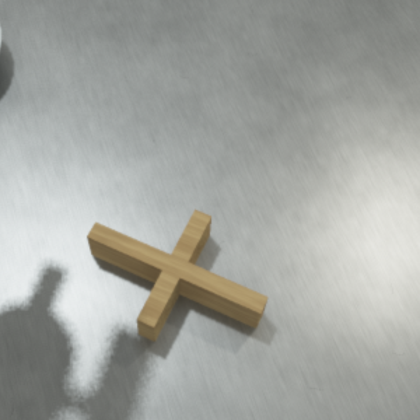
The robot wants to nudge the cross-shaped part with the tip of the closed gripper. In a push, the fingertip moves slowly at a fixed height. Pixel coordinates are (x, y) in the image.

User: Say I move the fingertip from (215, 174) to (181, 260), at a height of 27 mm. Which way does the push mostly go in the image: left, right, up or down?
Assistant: down

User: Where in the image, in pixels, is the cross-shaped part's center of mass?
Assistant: (175, 274)

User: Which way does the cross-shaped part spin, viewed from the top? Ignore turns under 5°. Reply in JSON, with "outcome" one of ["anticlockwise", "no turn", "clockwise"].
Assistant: {"outcome": "no turn"}
